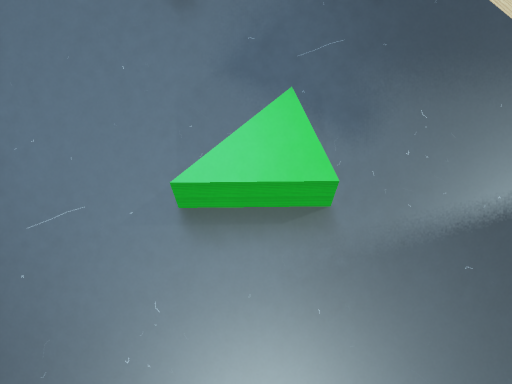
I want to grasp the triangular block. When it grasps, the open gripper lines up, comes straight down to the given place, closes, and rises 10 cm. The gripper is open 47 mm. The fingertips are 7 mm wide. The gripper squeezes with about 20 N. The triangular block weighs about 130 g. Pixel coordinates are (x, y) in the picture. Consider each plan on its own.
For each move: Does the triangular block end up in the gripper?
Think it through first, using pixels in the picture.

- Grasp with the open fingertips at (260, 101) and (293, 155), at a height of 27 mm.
Way in: a finger hits the triangular block at (303, 150).
Answer: No.

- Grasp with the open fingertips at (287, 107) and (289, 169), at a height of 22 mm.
Way in: a finger hits the triangular block at (296, 163).
Answer: No.
